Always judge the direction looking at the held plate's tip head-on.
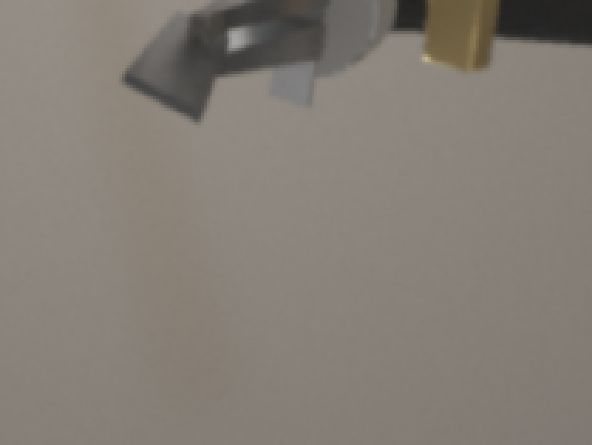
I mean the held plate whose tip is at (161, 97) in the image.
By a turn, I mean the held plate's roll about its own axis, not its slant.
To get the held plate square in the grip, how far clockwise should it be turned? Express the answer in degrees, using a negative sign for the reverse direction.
-16
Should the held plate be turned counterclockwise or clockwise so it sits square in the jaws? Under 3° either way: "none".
counterclockwise
